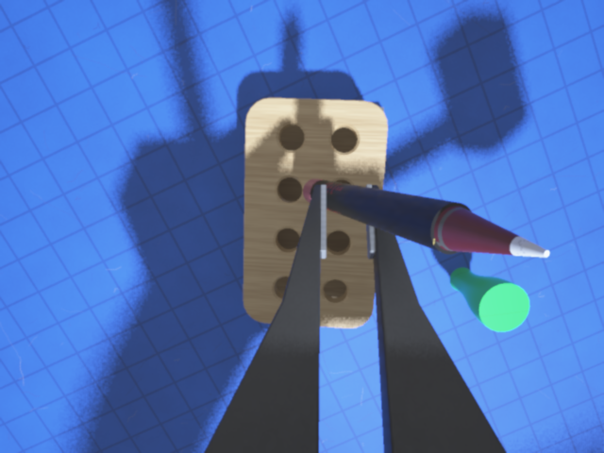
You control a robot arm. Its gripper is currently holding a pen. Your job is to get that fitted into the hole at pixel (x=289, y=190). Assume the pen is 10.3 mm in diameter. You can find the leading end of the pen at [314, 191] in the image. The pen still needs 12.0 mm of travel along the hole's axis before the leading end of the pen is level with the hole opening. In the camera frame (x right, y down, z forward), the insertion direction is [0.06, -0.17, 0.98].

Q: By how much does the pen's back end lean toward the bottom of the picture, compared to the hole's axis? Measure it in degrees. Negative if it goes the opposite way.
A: 1
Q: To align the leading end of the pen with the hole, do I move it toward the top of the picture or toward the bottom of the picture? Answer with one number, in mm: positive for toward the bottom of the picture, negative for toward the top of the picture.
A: 0.5
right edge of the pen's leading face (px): [323, 190]
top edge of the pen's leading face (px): [314, 180]
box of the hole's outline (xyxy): [276, 177, 302, 203]
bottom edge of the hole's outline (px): [289, 203]
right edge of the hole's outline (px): [302, 190]
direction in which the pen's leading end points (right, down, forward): [-0.30, -0.18, 0.94]
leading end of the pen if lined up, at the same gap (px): [286, 192]
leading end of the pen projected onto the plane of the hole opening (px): [314, 189]
